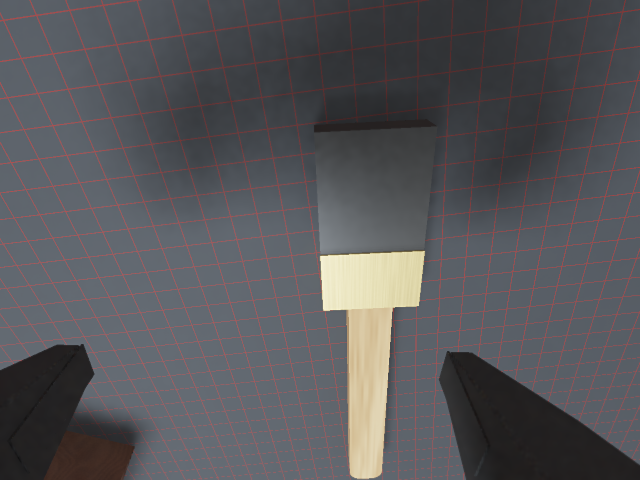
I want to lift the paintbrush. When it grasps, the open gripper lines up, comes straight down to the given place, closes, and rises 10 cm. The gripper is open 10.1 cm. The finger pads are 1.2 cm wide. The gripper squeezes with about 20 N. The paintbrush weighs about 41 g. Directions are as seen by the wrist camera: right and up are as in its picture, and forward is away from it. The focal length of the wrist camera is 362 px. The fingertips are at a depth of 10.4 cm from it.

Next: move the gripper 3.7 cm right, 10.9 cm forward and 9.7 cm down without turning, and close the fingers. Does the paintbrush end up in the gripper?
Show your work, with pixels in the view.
Open fingertips: (271, 462) and (442, 463)
Their height above the table: 0.5 cm
Way in: clear.
The fingers overlap it by 0.7 cm from their tips.
Width at the pads: 1.7 cm
Once gripped, the pads press on it head-on.
Weight: about 41 g
Center of mass: (368, 315), 11.2 cm horizontally from the middle of where it's gripped
The pads can hold that.
Answer: Yes.
